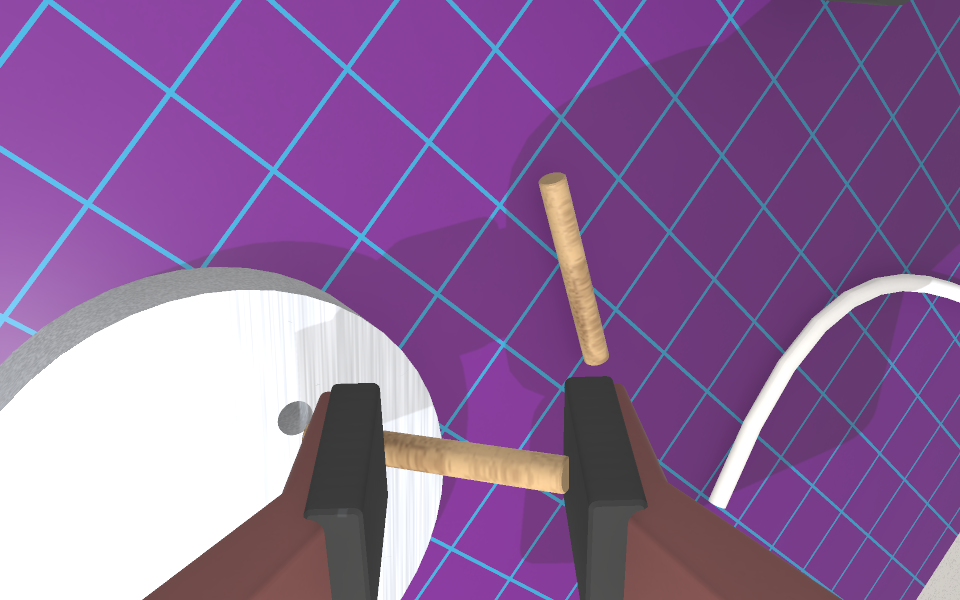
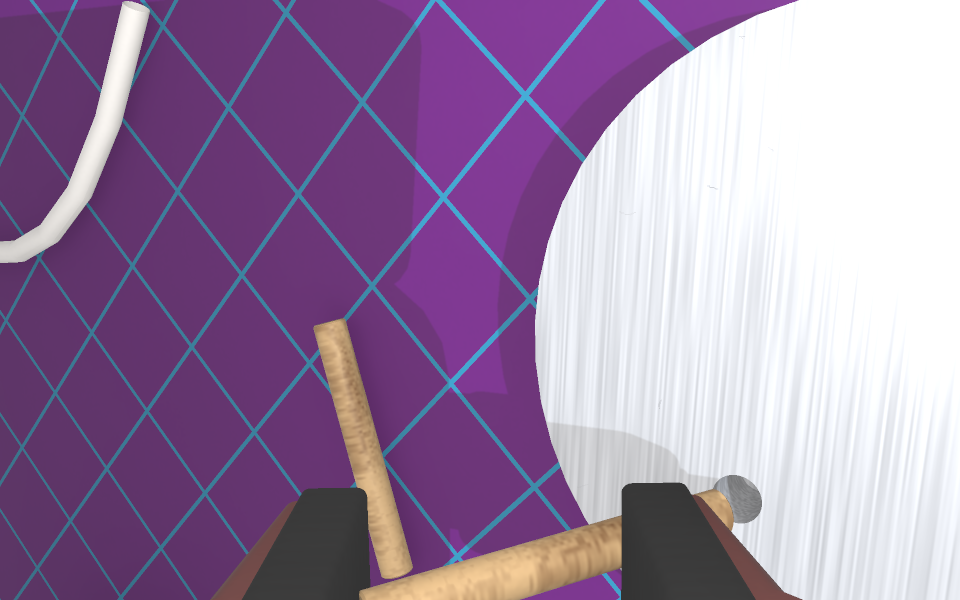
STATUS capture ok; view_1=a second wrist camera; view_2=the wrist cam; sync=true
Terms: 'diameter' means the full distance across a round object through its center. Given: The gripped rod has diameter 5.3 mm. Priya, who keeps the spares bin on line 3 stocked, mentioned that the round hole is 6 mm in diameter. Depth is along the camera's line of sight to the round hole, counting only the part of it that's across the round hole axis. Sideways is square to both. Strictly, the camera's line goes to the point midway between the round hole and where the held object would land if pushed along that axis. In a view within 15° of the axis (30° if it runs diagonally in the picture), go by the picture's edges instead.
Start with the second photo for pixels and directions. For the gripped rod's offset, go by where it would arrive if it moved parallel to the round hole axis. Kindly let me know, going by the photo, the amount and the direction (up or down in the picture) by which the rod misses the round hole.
Up, 1 mm
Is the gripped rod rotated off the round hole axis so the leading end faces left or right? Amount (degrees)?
right, 34°
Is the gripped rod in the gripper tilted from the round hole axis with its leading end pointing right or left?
right
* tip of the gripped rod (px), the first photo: (310, 437)
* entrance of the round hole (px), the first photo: (295, 418)
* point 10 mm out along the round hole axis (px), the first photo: (320, 444)
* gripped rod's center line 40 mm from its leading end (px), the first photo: (550, 472)
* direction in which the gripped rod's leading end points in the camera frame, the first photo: [-0.92, -0.07, 0.40]
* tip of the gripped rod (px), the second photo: (720, 511)
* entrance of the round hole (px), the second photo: (736, 499)
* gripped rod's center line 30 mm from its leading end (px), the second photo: (479, 583)
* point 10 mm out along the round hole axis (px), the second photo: (708, 530)
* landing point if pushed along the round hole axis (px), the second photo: (736, 493)
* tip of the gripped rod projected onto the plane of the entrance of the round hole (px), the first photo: (295, 421)
